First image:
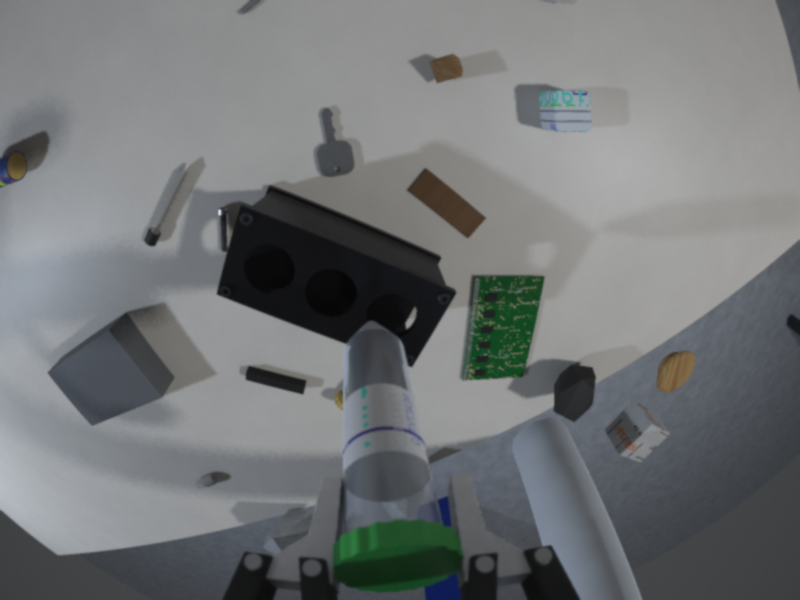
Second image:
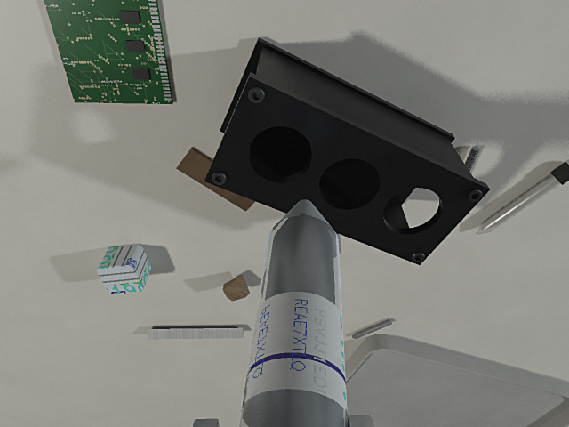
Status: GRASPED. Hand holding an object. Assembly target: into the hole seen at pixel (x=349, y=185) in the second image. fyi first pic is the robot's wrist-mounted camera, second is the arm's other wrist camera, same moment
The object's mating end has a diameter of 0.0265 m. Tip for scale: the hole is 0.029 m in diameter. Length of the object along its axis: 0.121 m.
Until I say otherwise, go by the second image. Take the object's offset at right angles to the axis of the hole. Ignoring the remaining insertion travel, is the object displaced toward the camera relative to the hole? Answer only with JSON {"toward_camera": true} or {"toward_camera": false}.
{"toward_camera": true}
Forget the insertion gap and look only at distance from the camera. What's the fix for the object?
Move it away from the camera.
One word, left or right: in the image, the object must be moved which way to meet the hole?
right
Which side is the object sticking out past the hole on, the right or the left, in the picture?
left
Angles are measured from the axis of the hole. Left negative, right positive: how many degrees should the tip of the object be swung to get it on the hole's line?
-3°
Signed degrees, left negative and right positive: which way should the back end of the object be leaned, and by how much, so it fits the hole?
+3°
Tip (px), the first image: (371, 326)
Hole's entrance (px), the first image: (330, 293)
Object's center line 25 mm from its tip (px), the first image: (374, 356)
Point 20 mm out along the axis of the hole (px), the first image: (326, 311)
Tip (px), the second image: (304, 206)
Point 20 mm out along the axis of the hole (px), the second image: (354, 210)
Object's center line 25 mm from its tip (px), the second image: (302, 245)
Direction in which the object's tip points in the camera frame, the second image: [0.07, -0.61, 0.79]
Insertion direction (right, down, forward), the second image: [0.01, -0.61, 0.80]
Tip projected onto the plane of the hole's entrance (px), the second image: (303, 173)
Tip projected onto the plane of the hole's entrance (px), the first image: (371, 302)
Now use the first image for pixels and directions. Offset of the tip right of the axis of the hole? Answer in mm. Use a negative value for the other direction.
23
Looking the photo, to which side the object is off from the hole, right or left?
Right
